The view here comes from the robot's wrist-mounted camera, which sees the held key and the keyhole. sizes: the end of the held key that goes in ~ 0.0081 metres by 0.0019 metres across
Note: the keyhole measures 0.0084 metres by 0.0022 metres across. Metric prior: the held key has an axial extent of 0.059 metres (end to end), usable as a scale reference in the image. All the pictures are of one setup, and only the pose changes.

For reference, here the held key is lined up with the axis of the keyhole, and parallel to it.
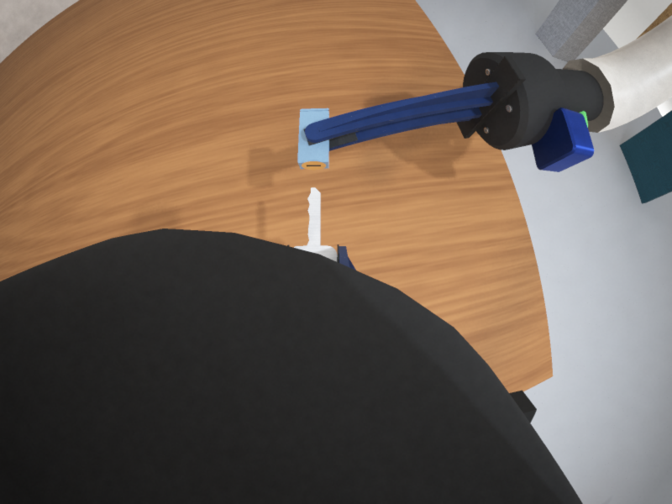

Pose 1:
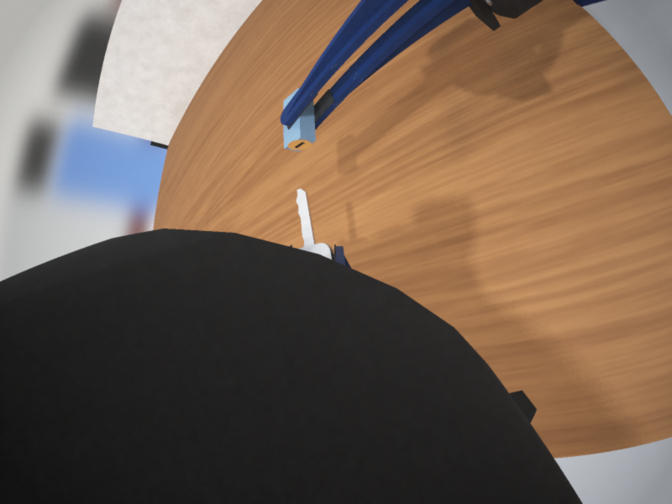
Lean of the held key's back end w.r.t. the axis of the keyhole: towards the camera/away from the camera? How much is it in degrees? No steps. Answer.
1 deg towards

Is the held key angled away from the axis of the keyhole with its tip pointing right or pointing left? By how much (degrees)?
6 deg left

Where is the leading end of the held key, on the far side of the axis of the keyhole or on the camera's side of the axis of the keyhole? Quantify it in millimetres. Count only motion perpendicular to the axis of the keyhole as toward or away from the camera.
0.6 mm to the far side
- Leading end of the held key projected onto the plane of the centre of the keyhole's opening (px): (297,145)
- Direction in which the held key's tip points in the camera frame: [-0.18, -0.98, 0.05]

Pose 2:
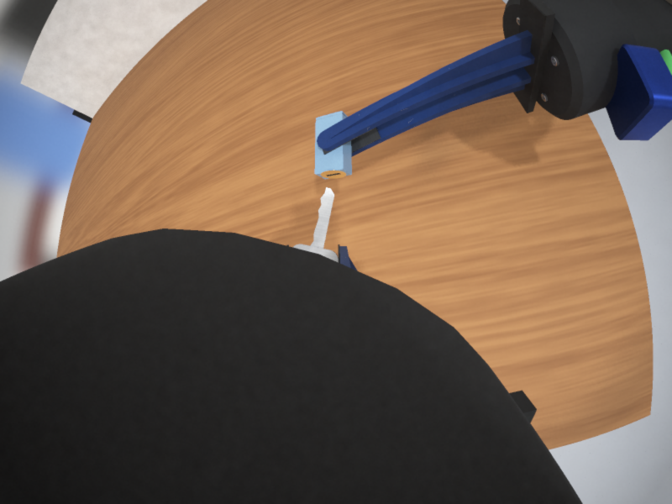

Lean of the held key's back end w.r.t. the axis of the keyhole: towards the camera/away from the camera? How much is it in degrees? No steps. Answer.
7 deg away

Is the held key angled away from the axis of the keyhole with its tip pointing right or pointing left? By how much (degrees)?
12 deg right

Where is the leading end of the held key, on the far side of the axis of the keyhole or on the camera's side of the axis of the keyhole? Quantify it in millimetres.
1.2 mm to the far side
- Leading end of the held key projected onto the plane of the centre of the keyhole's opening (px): (328,175)
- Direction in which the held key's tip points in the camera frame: [0.20, -0.98, -0.09]

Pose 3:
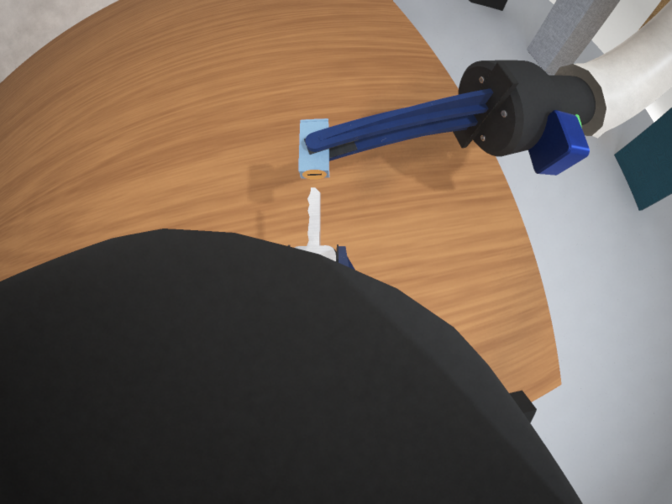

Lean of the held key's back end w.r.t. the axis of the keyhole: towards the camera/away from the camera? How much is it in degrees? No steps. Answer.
5 deg away

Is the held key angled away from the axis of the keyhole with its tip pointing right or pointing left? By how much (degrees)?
1 deg right

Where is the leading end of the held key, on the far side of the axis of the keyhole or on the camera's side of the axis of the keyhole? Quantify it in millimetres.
1.6 mm to the camera's side
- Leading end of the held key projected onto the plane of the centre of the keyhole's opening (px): (313,173)
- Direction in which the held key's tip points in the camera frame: [-0.01, -1.00, 0.04]

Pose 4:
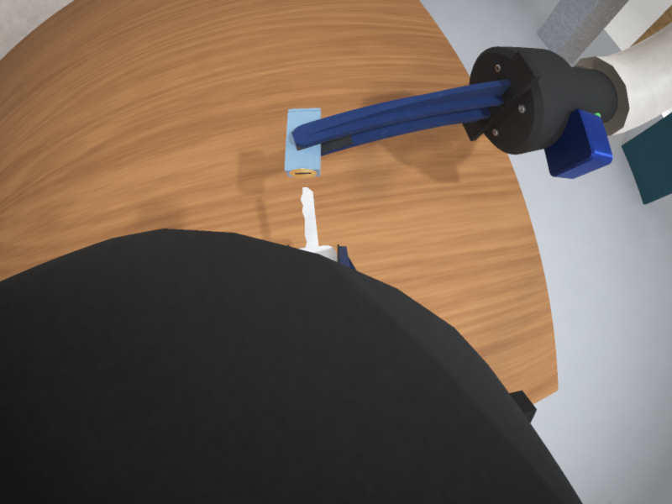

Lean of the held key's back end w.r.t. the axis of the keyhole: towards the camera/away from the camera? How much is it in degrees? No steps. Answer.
7 deg away

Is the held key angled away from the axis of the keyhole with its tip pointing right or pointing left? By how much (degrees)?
7 deg left

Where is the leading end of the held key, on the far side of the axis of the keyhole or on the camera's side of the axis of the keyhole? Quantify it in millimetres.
12.4 mm to the far side
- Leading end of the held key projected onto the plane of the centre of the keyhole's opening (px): (305,180)
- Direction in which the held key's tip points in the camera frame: [-0.11, -0.99, -0.09]

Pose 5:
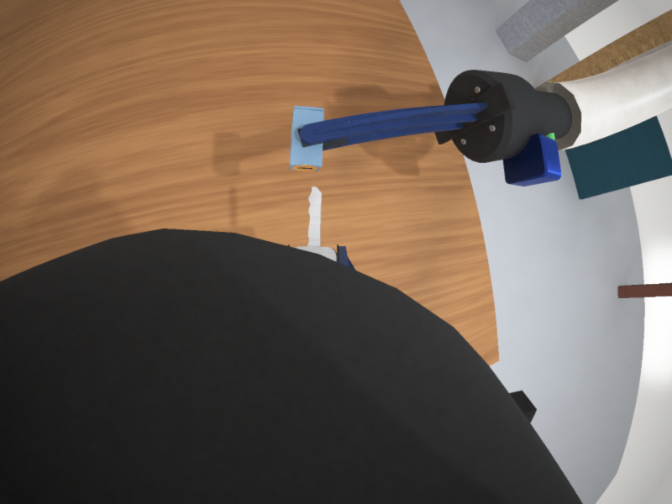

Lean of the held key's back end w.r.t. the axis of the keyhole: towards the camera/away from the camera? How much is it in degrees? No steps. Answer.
0 deg

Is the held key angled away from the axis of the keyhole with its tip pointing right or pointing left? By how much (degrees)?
0 deg

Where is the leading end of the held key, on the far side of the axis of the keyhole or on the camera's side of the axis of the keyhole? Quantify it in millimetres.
0.4 mm to the far side
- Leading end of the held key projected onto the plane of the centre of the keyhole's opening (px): (314,168)
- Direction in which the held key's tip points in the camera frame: [0.02, -1.00, -0.05]

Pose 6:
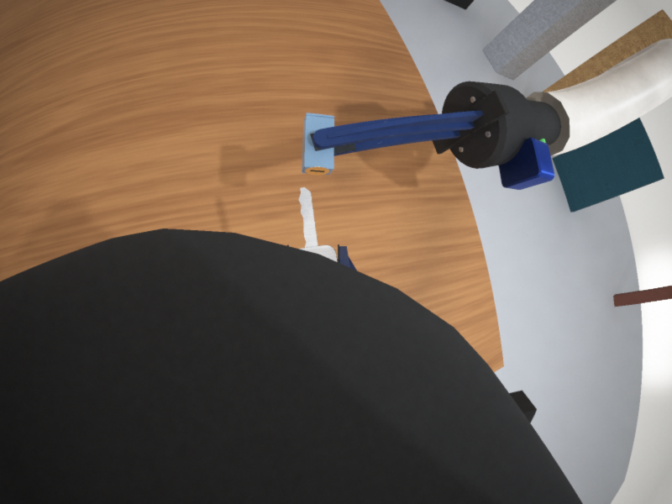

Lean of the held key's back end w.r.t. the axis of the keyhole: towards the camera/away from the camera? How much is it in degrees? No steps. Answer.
7 deg away

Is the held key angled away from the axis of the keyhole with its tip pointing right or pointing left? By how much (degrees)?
8 deg left

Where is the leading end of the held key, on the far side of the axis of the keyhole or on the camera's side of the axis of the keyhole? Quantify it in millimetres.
7.6 mm to the camera's side
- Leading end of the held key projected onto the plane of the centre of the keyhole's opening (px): (303,166)
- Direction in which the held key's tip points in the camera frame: [-0.13, -0.99, -0.10]
